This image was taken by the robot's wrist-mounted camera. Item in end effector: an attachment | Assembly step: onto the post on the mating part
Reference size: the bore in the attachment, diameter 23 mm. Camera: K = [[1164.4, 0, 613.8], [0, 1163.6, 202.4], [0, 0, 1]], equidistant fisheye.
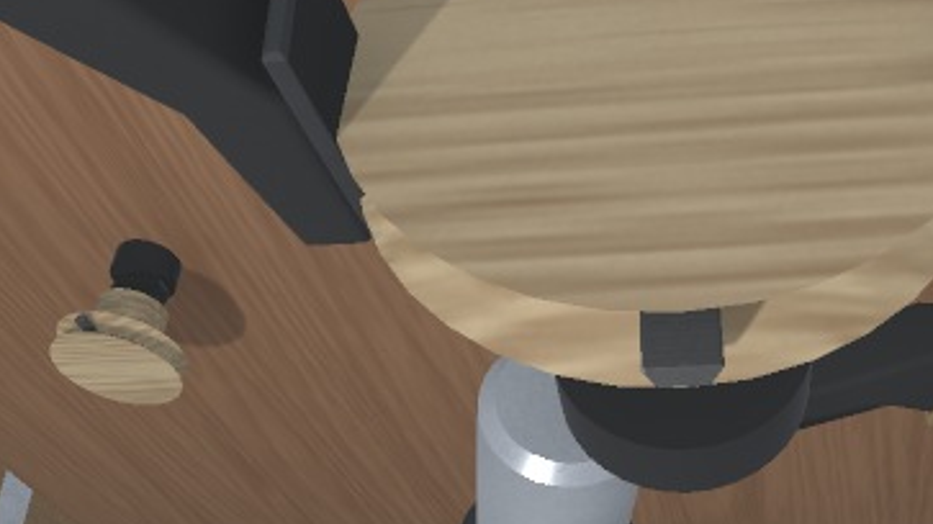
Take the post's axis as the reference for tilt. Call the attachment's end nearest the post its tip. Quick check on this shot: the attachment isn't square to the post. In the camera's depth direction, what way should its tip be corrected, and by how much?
Toward the camera, 2°

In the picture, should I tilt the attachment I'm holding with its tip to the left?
Yes

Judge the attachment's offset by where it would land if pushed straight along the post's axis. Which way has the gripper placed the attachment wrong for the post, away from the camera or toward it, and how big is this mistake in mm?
Away from the camera, 3.8 mm.

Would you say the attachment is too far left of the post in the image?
No

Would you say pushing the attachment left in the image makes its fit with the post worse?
No
